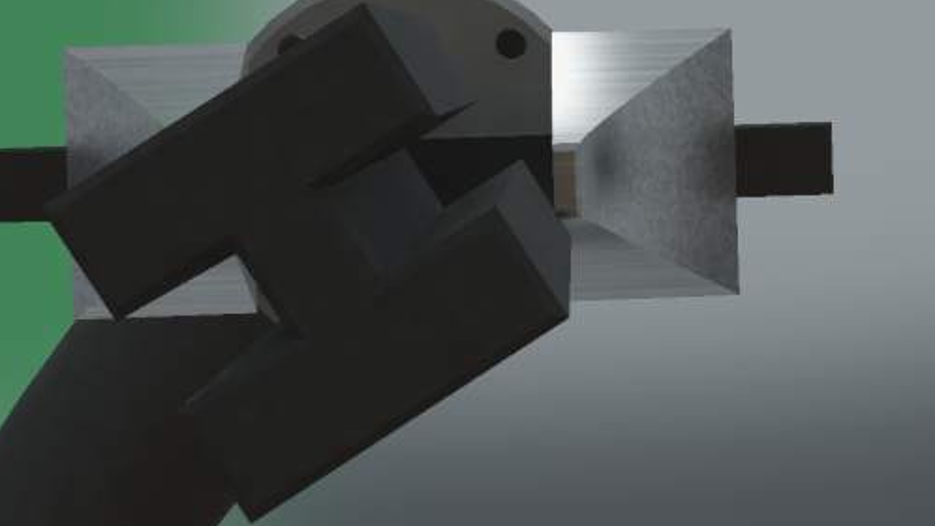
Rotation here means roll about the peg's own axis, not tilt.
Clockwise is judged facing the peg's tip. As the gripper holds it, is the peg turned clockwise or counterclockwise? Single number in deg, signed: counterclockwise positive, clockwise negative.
+31.0

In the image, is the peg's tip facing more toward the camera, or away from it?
Toward
